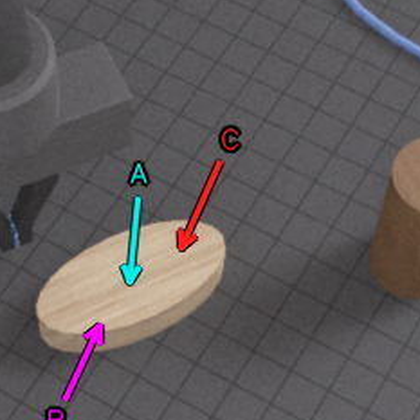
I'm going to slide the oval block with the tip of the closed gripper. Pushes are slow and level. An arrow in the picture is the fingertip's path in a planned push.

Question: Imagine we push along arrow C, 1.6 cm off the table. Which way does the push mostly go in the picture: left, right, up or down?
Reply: down

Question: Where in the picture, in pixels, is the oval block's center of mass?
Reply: (131, 286)

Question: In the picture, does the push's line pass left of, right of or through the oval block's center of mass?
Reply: Right of it

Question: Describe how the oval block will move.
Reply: It slides, and turns clockwise by about 10° (seen from above).
